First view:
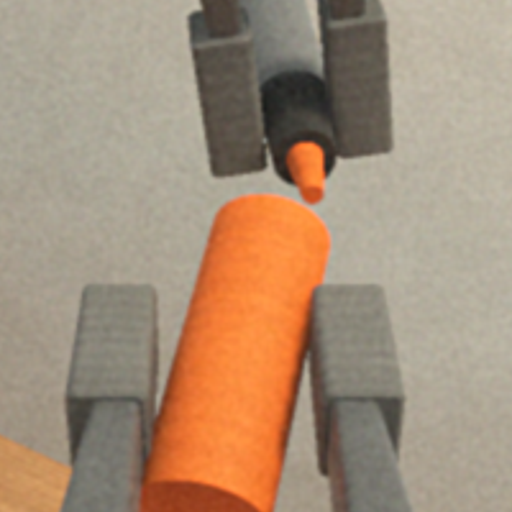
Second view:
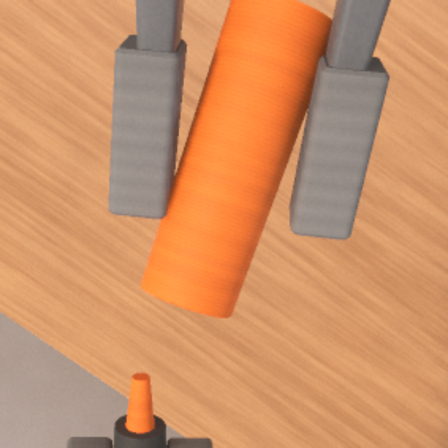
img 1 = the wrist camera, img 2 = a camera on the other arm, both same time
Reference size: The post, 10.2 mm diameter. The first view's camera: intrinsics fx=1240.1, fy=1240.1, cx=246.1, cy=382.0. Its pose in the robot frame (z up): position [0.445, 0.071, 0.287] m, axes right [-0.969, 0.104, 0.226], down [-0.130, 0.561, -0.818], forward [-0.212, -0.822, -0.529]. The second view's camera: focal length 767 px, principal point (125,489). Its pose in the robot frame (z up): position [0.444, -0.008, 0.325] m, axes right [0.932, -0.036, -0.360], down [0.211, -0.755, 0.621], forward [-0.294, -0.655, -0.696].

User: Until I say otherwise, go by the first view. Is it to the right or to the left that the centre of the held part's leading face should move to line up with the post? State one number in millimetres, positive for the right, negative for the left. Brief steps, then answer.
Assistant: Leading end at (271,235), post at (312,194)
Gap along the axis ≈ 15.1 mm
Pushed straight on, it lands at (260,172)
Its miss has a component of 46.9 px to the left
Scale that way ≈ 7.54 px/mm
Offset = 46.9 / 7.54 = 6.2 mm
=> +6.2
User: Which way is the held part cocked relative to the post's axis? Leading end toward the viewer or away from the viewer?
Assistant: Toward
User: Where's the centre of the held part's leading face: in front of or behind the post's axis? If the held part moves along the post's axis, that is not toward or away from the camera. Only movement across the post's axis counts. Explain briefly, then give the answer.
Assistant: The first view: leading end at (271,235), post at (312,194)
The second view: leading end at (185,302), post at (141,376)
Let g be the gap along the axis, d the offset away from the first view's camera, and s the offset to the right in the first view
s ≈ -6.2 mm
In the first view it looks 3.6 mm out along the axis: 0.54 g + 0.84 d + 0.03 s = 3.6
In the second view it looks 11.4 mm out along the axis: 0.89 g + 0.45 d - 0.04 s = 11.4
Solving: g = 15.2 mm, d = -5.3 mm
=> In front
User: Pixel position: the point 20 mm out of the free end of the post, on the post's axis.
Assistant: (332,281)
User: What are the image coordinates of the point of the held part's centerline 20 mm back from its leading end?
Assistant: (238,364)
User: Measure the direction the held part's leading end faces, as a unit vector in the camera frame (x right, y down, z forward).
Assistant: [0.20, -0.80, 0.57]
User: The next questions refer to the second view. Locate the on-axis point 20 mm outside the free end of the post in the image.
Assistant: (142,259)
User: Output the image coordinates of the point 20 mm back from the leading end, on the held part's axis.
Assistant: (231,166)
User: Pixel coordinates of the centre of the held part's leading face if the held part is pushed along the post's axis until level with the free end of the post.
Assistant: (181,389)
